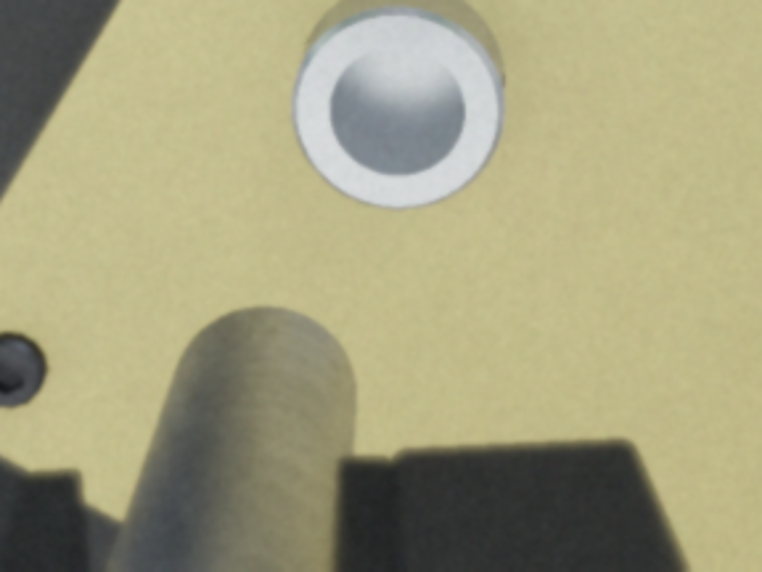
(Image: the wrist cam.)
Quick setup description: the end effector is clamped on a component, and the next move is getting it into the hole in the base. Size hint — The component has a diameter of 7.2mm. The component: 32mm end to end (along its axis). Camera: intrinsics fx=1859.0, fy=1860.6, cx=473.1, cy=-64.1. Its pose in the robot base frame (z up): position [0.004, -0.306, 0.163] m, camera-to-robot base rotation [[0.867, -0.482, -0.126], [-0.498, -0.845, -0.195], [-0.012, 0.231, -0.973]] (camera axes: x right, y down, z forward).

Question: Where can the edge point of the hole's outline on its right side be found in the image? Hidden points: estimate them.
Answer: (464, 125)
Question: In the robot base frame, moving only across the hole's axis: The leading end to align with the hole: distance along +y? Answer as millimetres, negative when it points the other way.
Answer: -0.8
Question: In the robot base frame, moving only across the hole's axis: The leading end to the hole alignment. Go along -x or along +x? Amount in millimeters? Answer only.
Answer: +x, 3.7 mm
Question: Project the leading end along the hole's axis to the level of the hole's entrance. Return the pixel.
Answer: (331, 132)
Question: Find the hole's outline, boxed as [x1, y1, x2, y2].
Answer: [329, 46, 465, 176]
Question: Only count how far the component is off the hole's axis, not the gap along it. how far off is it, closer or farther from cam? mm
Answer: farther, 1.9 mm
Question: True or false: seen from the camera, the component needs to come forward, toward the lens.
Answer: True
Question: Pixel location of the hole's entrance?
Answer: (397, 112)
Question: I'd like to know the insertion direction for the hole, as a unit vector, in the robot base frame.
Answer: [0.00, 0.00, -1.00]
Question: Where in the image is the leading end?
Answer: (265, 386)
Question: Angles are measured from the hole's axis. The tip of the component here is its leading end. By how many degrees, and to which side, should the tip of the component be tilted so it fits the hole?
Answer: 2° to the right
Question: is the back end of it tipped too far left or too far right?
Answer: right
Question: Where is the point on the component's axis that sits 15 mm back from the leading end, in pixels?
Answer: (232, 558)
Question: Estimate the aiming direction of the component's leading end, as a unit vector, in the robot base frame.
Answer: [-0.11, -0.08, -0.99]
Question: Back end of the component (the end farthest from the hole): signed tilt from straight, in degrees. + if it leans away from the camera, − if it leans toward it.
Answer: -7°
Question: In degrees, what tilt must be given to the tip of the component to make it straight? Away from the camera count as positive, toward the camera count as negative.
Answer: -7°
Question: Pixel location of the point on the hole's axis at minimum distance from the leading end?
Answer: (357, 359)
